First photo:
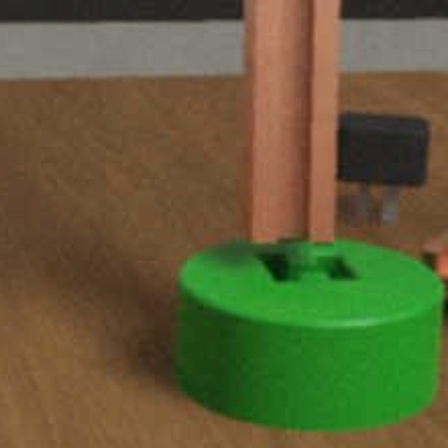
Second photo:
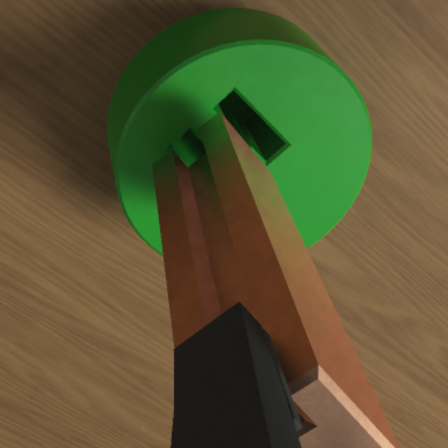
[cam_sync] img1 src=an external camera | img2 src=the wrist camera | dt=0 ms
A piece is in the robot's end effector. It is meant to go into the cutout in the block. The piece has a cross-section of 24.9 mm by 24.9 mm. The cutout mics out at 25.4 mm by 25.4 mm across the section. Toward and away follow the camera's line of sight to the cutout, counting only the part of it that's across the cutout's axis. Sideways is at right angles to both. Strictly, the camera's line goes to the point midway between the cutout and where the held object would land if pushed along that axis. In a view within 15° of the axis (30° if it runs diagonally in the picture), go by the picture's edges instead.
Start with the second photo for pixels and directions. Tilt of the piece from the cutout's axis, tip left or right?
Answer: Right
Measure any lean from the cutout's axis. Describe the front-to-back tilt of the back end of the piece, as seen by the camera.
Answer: Leaning toward the camera
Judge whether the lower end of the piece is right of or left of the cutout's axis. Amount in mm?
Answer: Left, 7.2 mm
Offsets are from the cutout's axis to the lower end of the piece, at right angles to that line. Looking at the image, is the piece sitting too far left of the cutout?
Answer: Yes
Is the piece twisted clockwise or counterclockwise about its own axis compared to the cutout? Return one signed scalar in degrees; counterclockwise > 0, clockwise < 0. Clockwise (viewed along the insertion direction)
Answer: -4
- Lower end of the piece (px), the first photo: (285, 238)
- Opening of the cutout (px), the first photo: (307, 266)
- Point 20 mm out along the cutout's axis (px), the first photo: (311, 203)
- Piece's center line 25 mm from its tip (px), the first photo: (287, 158)
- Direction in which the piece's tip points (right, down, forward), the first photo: [-0.02, 1.00, 0.09]
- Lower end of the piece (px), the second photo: (211, 167)
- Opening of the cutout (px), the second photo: (228, 147)
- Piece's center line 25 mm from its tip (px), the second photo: (221, 203)
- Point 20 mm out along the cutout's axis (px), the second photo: (243, 178)
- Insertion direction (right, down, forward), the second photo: [-0.07, -0.53, 0.84]
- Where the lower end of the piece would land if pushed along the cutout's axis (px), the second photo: (206, 155)
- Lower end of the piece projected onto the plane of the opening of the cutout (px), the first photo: (284, 263)
